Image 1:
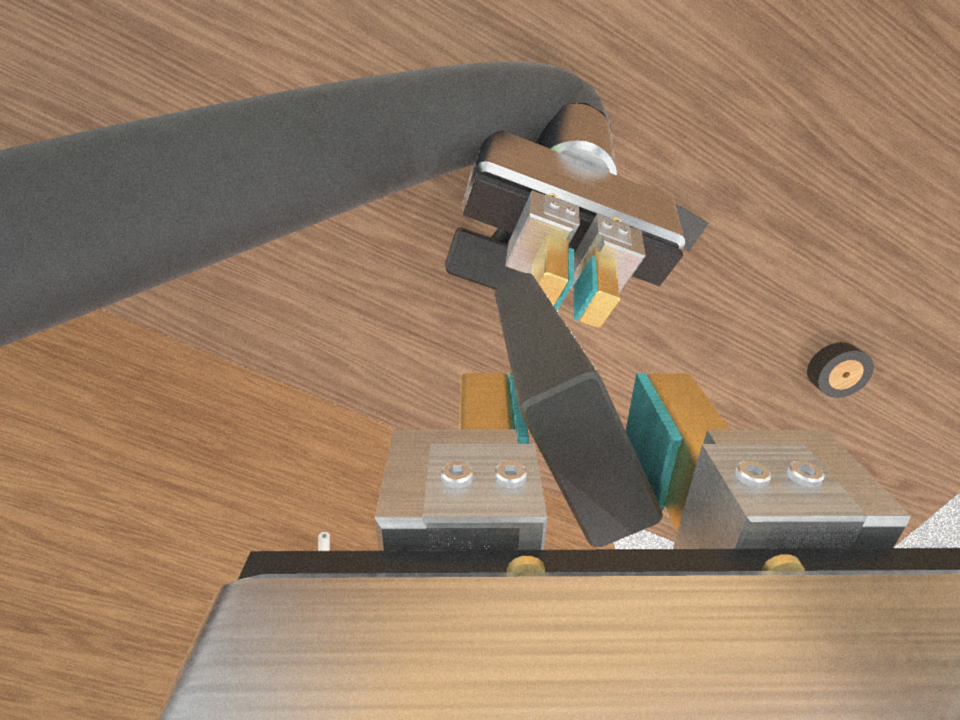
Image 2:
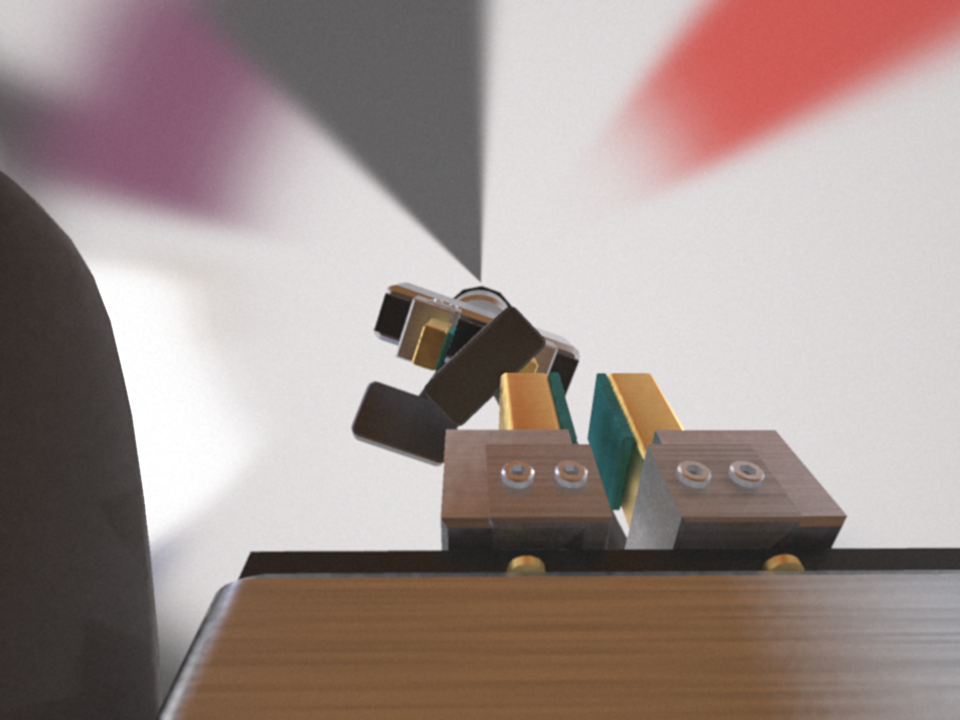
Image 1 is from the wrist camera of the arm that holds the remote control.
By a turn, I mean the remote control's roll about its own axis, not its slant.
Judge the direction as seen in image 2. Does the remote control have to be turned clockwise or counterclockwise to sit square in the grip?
counterclockwise

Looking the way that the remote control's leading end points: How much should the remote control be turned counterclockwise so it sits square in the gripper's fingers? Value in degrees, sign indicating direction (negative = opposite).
-27
